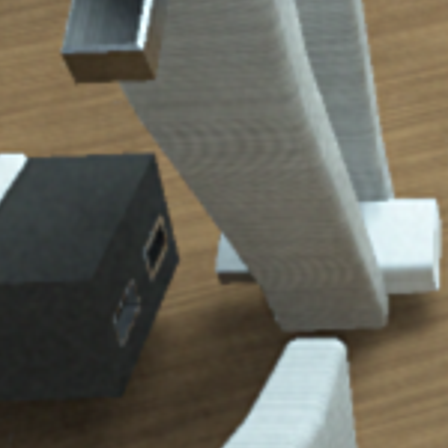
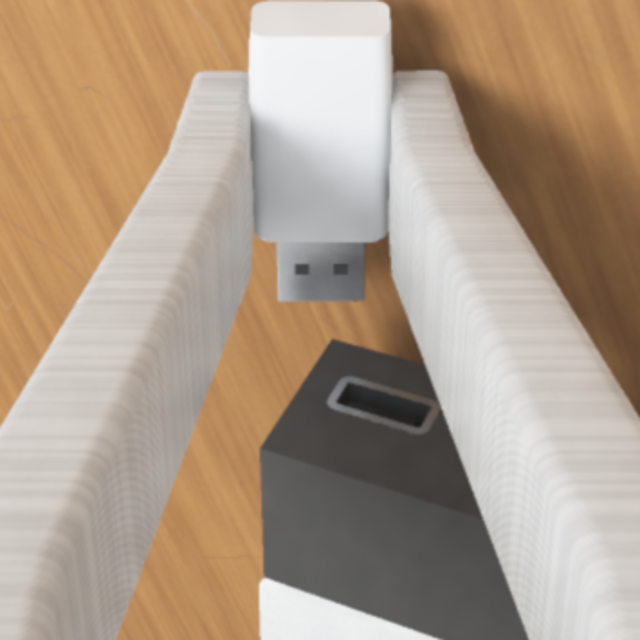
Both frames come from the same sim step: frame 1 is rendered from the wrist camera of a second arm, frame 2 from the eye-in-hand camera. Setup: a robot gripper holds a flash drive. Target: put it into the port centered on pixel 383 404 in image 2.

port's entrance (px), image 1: (156, 247)
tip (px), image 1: (220, 254)
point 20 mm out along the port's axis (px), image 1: (261, 243)
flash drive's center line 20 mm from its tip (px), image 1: (320, 250)
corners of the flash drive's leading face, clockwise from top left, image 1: (221, 223), (226, 236), (220, 285), (214, 272)
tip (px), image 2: (321, 292)
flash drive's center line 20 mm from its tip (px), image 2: (320, 172)
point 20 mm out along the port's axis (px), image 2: (386, 286)
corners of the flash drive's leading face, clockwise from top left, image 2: (278, 282), (363, 282), (364, 302), (277, 302)
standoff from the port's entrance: 8 mm
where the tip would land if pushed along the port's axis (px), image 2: (321, 336)
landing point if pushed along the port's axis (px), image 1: (181, 255)

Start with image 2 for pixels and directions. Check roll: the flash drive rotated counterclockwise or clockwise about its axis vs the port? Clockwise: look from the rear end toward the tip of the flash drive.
counterclockwise

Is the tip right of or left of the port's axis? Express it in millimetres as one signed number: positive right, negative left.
-9

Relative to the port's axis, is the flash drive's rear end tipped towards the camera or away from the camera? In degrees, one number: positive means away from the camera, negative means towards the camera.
0

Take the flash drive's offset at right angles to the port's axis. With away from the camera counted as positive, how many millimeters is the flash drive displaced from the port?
14 mm

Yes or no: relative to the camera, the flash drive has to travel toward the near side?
Yes

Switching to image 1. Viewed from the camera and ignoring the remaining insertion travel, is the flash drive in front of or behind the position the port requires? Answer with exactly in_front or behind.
behind

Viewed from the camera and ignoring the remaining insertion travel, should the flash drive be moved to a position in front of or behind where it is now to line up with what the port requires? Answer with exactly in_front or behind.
in_front
